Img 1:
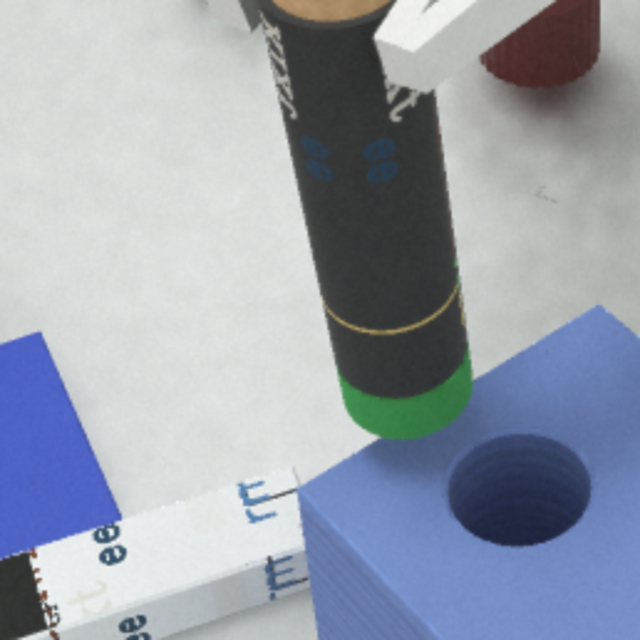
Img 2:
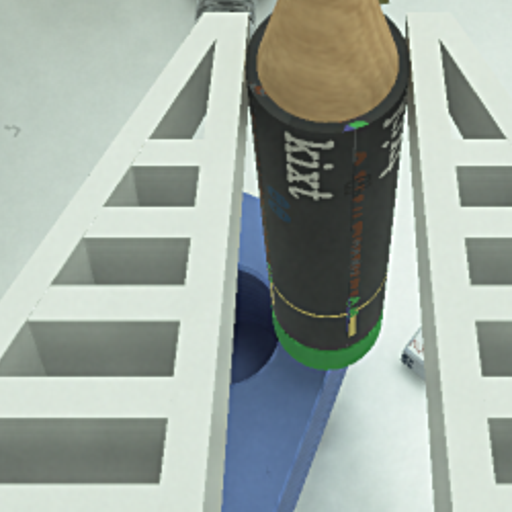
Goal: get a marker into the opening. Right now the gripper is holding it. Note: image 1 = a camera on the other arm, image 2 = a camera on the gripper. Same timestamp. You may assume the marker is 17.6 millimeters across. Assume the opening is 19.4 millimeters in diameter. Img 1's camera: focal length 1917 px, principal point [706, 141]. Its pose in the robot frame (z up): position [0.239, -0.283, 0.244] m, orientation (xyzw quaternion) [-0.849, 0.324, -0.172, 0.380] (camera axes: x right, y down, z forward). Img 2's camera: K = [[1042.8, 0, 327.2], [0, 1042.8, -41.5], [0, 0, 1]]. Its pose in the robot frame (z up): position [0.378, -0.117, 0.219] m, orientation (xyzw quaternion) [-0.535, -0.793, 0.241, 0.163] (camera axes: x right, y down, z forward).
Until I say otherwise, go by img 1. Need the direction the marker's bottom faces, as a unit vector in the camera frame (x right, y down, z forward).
[-0.01, 0.70, 0.72]
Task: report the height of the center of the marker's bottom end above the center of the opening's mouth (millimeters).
8.9 mm
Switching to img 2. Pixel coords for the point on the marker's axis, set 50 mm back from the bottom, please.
[327, 168]
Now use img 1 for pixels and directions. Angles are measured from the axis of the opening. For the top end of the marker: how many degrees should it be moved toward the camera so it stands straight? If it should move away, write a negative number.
-4.6°
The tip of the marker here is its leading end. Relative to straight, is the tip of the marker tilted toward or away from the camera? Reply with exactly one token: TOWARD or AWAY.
AWAY
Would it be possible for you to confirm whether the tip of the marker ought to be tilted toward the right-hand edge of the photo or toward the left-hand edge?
It ought to be tilted toward the left-hand edge.
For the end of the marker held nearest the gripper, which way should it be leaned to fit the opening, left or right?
right
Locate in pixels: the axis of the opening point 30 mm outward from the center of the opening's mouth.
[515, 332]
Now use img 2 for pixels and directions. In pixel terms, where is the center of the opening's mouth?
[223, 324]
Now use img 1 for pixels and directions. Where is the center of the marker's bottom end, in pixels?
[408, 390]
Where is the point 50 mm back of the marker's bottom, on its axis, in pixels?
[364, 131]
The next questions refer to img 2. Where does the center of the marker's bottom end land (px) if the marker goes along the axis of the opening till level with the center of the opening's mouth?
[327, 331]
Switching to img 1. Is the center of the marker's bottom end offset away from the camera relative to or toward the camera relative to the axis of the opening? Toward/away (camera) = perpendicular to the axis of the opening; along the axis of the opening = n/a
Away
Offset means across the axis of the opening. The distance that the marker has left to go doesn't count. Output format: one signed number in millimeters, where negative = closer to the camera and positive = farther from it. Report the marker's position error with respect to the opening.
10.5
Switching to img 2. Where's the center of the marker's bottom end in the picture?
[327, 316]
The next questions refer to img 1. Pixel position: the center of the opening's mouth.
[519, 485]
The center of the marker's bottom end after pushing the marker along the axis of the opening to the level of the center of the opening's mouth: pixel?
[412, 433]
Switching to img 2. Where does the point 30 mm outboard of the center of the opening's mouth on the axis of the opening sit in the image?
[206, 269]
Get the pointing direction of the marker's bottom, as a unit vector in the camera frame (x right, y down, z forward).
[0.00, 0.63, 0.77]
